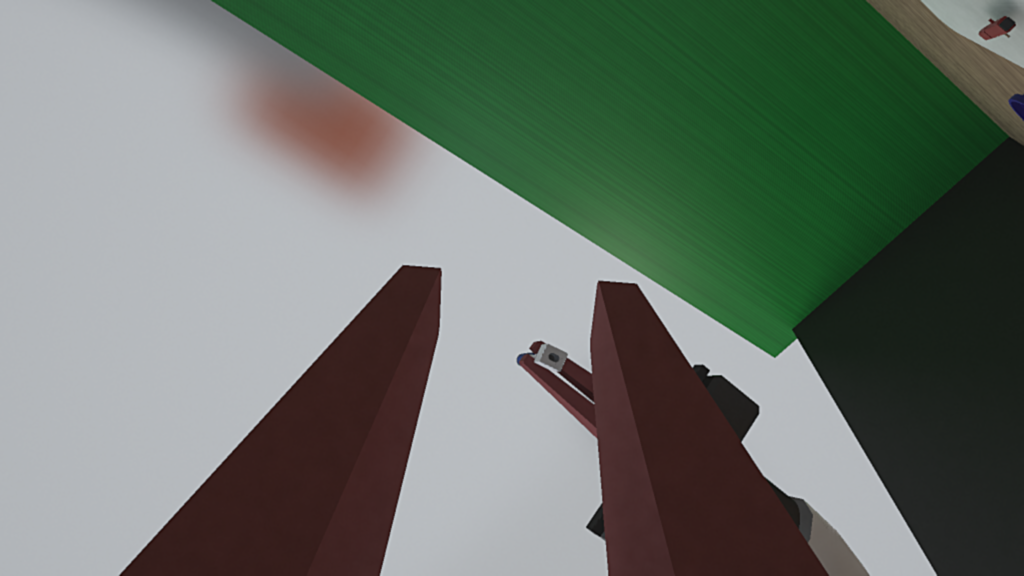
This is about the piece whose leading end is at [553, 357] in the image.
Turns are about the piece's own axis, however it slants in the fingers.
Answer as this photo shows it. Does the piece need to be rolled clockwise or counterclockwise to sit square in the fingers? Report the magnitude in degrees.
Clockwise, 12°

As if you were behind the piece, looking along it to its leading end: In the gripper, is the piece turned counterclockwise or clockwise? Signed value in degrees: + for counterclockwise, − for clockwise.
-12

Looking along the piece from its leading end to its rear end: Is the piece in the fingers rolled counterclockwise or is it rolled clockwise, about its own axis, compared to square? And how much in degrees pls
Counterclockwise, 12°
